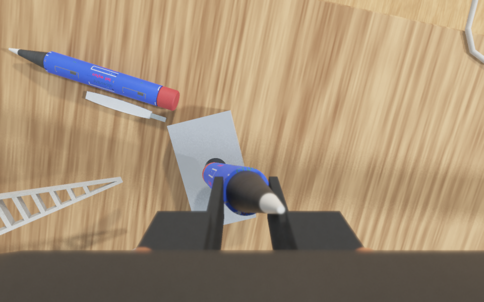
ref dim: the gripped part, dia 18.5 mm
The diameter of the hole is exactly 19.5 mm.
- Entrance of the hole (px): (215, 169)
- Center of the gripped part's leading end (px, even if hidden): (213, 174)
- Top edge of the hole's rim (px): (215, 157)
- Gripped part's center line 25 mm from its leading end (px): (217, 176)
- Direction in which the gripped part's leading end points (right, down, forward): [-0.21, 0.02, 0.98]

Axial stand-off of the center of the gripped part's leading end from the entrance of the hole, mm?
Can't tell exactly from nearly end-on: probably 5 to 29 mm. A side view would settle it.
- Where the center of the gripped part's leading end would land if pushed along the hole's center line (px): (215, 169)

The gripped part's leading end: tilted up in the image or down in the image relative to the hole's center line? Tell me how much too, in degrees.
10° down

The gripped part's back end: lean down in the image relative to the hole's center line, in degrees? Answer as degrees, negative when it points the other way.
-10

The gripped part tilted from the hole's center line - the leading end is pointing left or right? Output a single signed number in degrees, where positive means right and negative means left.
-12

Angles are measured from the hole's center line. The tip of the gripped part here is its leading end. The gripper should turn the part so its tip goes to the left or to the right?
So the tip goes to the right.

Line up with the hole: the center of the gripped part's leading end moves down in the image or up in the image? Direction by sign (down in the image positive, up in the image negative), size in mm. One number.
0.0
